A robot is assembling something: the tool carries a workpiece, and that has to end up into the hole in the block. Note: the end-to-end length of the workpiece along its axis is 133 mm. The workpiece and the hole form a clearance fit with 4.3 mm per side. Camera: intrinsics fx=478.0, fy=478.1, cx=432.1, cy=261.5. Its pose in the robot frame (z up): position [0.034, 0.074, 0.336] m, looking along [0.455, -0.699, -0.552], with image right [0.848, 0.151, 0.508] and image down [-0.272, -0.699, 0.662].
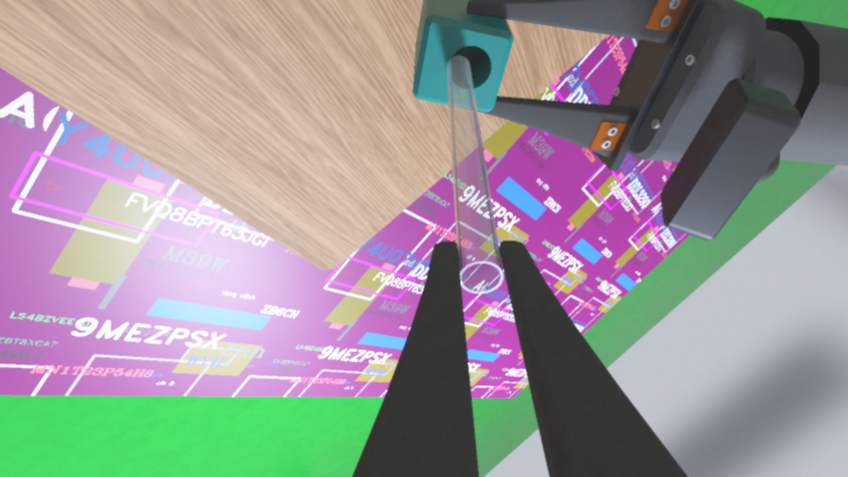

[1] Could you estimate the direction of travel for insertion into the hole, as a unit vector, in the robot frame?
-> [0.52, -0.06, -0.85]
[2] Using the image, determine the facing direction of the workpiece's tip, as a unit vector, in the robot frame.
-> [0.52, -0.06, -0.85]
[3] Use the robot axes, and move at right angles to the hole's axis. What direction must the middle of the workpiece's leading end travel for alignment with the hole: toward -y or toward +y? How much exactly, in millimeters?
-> +y, 0.2 mm
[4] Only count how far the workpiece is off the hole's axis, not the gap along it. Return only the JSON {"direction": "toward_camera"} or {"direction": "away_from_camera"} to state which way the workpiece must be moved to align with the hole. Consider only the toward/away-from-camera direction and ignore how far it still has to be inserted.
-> {"direction": "away_from_camera"}
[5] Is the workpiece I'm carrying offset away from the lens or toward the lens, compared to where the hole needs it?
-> It's offset toward the lens.
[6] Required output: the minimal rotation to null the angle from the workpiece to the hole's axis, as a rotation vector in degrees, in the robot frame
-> [0, 0, 0]
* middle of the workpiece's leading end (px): (458, 67)
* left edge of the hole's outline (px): (449, 72)
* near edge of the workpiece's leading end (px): (456, 55)
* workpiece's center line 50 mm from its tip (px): (463, 118)
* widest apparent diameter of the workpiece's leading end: 24 px
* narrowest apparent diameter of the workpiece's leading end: 23 px
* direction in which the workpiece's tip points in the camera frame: [0.00, -0.67, 0.75]
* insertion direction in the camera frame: [-0.01, -0.66, 0.75]
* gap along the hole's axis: 0.9 mm
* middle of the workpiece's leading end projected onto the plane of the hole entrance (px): (458, 66)
